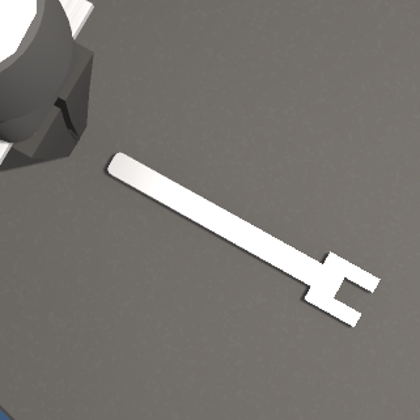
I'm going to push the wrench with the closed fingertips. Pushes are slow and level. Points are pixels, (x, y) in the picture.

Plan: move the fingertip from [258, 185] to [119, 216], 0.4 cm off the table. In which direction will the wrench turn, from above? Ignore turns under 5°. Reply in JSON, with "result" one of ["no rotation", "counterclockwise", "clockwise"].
{"result": "counterclockwise"}
